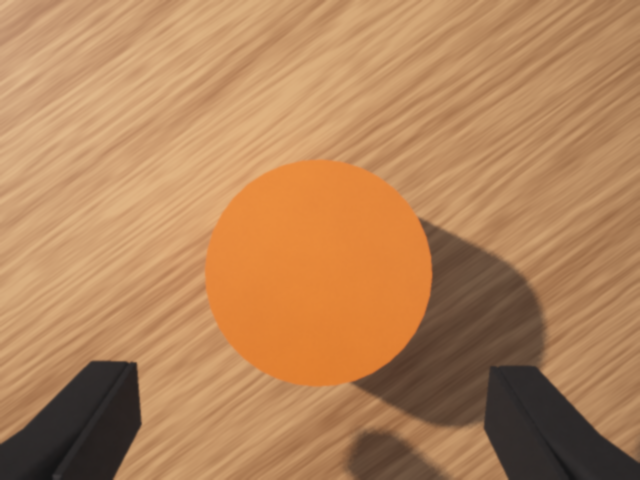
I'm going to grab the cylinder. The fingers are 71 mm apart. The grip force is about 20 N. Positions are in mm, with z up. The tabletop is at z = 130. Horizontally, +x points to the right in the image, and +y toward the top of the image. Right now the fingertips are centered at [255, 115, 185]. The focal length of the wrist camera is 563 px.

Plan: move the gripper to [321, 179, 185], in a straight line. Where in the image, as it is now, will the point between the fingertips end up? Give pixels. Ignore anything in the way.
[631, 86]

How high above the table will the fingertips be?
55 mm

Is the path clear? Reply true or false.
true

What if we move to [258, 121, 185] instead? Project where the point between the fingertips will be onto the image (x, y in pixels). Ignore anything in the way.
[328, 366]

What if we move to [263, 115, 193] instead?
[354, 407]

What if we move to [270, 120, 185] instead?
[383, 373]

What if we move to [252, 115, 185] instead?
[295, 395]

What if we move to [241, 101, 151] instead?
[260, 414]

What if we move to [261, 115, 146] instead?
[335, 356]

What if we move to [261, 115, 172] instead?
[338, 379]
